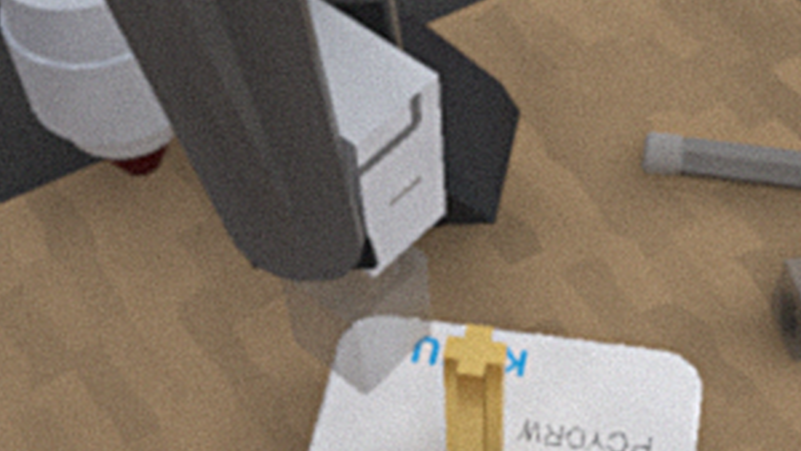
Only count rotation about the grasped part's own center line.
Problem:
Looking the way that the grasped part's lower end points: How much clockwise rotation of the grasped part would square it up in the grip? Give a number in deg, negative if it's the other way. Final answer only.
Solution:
-32
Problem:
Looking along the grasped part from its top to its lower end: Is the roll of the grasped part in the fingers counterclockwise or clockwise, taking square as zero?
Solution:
Clockwise
